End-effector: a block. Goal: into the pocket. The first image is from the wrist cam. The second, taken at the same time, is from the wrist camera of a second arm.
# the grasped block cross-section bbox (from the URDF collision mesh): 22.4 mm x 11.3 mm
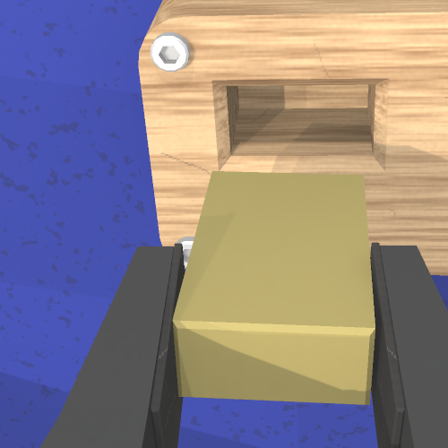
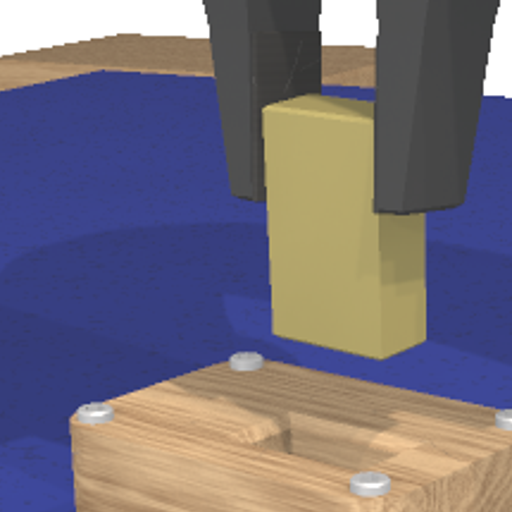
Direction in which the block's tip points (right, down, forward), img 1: [0.07, -0.49, 0.87]
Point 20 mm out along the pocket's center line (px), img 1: [298, 190]
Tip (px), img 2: [349, 340]
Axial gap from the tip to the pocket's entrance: 15.8 mm
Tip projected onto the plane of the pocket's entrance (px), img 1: [290, 153]

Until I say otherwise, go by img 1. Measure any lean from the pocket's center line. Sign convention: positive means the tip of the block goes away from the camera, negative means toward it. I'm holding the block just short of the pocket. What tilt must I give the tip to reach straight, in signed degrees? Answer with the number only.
-3

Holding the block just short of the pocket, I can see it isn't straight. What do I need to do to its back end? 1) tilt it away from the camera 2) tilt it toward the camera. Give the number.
1
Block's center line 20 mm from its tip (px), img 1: [280, 279]
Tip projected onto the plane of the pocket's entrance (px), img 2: [350, 434]

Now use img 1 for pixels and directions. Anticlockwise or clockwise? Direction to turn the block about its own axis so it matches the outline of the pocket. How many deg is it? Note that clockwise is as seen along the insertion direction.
1 deg anticlockwise
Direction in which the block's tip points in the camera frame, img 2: [0.04, 0.91, 0.41]

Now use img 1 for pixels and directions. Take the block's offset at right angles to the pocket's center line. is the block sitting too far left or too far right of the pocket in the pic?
too far left

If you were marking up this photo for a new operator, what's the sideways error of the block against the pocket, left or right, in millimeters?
Left, 1.5 mm
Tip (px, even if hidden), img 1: [287, 204]

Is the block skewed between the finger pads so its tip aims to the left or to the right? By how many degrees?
3 deg right
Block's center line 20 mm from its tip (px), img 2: [345, 217]
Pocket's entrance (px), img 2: [322, 440]

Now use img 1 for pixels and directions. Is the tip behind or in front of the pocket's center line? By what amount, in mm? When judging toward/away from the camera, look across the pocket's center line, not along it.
5.0 mm behind
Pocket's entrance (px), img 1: [300, 127]
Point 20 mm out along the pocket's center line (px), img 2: [320, 319]
